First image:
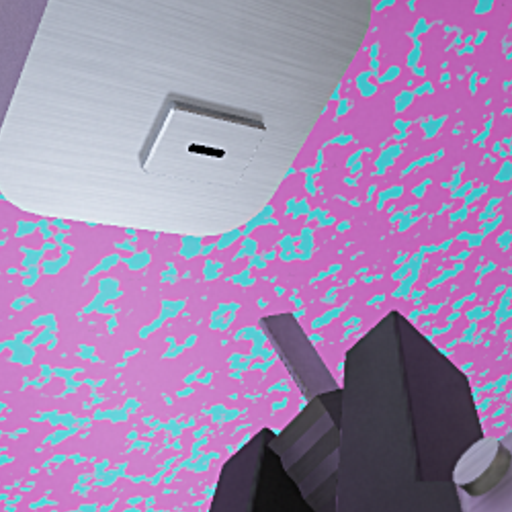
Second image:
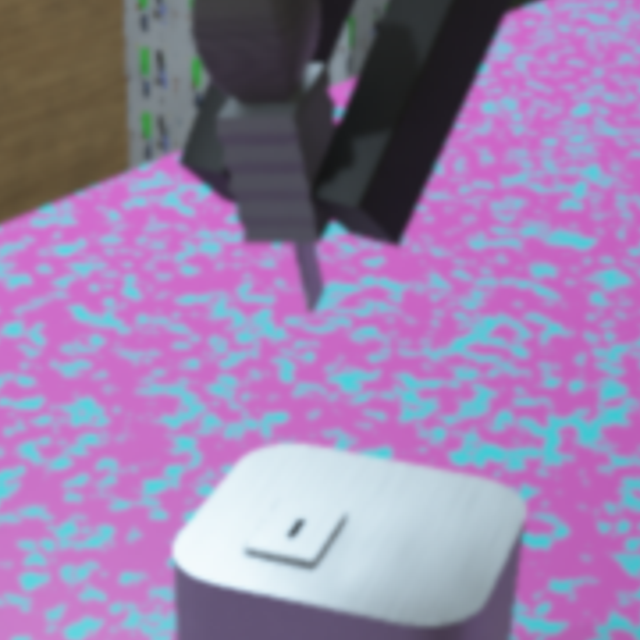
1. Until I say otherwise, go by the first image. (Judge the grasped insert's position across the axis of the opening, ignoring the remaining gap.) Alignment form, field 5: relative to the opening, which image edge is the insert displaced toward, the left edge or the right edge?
Left edge
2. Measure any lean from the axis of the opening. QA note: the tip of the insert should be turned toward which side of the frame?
Right
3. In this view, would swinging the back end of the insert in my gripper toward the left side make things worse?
No
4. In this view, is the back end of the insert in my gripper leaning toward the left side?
No
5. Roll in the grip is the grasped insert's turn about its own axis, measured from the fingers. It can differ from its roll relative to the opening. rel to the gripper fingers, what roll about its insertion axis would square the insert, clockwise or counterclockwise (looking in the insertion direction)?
clockwise
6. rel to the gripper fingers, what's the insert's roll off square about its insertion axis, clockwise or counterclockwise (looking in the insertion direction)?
counterclockwise
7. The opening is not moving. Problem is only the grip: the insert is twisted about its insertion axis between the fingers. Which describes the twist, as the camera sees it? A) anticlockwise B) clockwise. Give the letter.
A
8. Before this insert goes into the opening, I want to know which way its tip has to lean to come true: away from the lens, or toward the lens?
Away from the lens
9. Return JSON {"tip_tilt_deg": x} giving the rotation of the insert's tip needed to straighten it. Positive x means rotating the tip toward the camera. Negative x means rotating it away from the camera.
{"tip_tilt_deg": -15}
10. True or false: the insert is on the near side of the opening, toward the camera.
True
